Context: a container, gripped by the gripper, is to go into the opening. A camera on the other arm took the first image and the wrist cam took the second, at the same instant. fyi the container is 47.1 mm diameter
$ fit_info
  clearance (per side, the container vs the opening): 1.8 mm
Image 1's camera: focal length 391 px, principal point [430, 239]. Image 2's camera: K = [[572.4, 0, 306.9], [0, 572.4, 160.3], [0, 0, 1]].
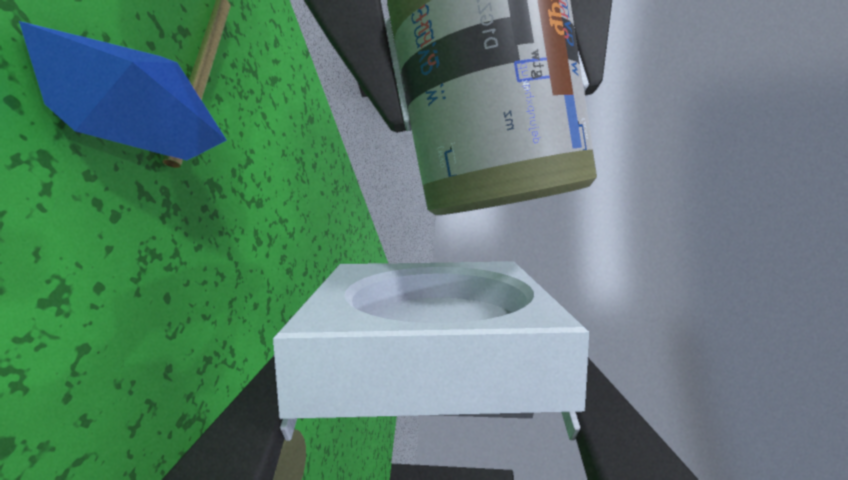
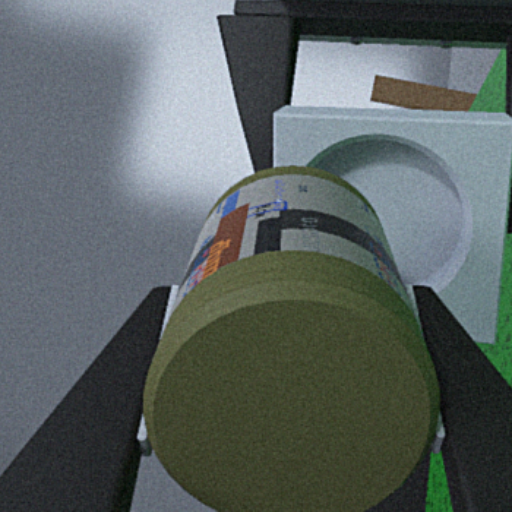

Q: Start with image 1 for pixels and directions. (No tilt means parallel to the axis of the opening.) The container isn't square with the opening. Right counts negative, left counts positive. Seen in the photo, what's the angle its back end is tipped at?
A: 11°
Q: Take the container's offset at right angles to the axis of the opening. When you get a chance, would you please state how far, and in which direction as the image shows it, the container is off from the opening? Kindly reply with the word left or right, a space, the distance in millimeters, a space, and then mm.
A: right 20.3 mm
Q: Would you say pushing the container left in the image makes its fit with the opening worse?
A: No
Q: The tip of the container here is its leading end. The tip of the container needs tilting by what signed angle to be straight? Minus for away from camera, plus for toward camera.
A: -3°
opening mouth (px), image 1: [438, 288]
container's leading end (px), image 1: [509, 200]
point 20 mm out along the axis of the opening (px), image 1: [438, 221]
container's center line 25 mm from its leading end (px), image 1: [494, 112]
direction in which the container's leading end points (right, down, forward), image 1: [0.19, 0.98, 0.09]
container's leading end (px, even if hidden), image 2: [292, 250]
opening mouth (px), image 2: [376, 225]
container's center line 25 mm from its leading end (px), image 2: [292, 302]
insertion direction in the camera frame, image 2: [0.16, -0.21, 0.96]
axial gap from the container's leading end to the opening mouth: 25.7 mm
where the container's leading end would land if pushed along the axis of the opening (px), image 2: [308, 219]
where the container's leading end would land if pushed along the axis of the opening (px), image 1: [507, 287]
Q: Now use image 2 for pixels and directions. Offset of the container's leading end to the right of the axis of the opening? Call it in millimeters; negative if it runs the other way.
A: -19.9
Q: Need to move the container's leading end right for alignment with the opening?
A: yes
